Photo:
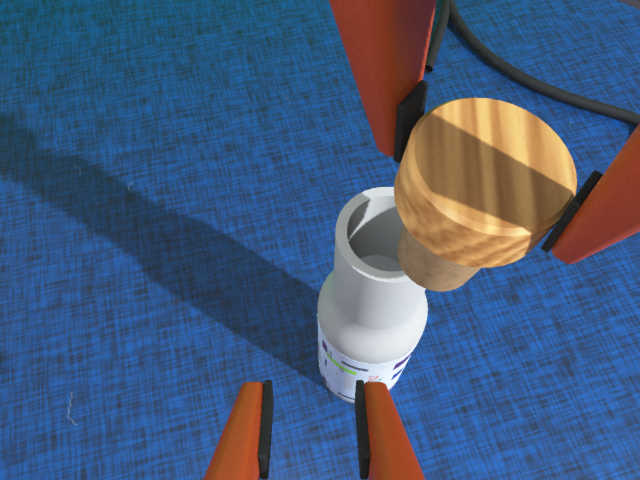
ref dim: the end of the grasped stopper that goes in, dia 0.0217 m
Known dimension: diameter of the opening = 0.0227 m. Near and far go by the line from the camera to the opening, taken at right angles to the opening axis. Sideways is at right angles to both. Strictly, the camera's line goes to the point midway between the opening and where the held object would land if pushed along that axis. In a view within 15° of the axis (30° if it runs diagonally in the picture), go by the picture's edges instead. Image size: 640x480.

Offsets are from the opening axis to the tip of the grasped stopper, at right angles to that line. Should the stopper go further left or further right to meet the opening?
left

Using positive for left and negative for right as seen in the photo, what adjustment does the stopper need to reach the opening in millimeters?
+12.5 mm

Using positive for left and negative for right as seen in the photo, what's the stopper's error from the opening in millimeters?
-12.5 mm

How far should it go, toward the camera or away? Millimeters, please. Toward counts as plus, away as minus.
-7.0 mm

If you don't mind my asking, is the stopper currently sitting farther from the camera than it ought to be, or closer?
closer

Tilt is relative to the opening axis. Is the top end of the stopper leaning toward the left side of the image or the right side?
Right side

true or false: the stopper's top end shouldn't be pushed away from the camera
true

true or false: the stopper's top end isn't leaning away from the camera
false
